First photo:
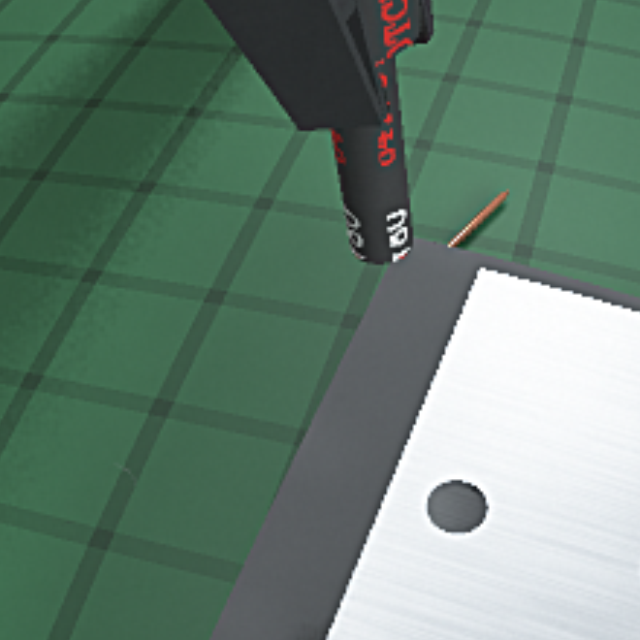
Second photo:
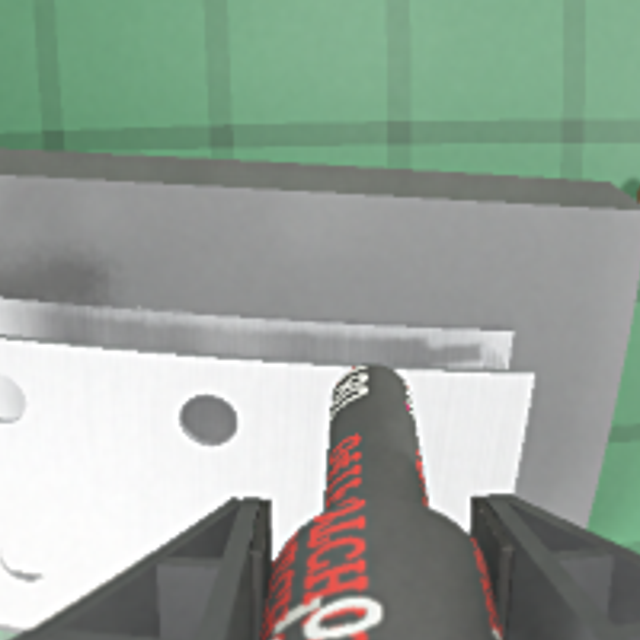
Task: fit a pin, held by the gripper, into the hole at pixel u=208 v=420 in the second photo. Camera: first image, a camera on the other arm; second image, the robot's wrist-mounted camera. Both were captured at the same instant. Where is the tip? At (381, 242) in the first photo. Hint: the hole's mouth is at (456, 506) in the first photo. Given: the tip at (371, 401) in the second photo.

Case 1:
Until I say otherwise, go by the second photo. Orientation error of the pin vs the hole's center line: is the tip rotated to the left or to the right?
Right
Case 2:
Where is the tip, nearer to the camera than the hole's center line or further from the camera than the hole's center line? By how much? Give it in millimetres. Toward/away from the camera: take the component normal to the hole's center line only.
Nearer, 31.5 mm
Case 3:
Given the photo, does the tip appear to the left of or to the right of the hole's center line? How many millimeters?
Right, 29.4 mm
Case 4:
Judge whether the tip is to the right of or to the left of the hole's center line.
Right
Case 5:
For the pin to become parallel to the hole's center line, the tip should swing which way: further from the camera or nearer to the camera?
Nearer
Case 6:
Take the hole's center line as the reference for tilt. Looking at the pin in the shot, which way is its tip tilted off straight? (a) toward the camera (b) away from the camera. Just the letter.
b
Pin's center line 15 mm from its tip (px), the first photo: (374, 187)
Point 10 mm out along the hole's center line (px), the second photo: (201, 443)
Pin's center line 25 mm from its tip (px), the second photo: (374, 473)
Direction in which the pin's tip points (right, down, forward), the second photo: [0.05, -0.16, 0.99]
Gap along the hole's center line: 39.7 mm
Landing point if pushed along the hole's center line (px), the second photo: (365, 311)
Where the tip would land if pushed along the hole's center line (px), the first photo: (383, 361)
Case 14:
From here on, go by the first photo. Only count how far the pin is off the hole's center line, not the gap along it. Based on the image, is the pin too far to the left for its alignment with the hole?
Yes
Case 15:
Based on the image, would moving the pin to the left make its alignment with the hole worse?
Yes
